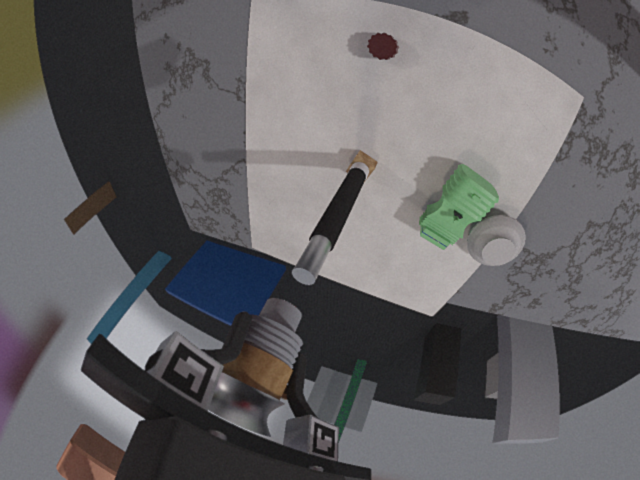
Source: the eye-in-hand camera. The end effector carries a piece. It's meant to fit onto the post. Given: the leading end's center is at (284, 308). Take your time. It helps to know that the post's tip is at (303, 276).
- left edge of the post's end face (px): (292, 270)
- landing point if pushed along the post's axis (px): (301, 277)
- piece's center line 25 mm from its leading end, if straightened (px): (257, 358)
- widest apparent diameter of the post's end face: 25 px
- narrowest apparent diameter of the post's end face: 14 px
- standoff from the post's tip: 18.6 mm

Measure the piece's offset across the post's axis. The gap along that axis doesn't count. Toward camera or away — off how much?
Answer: 1.5 mm away from the camera.

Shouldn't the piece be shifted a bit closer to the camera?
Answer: Yes
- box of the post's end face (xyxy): [292, 267, 315, 284]
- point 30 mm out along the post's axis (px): (274, 330)
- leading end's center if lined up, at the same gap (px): (286, 308)

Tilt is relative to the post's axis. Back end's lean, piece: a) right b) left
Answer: a

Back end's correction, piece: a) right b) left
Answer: b
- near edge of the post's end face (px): (306, 270)
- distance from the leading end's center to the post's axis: 1.6 mm
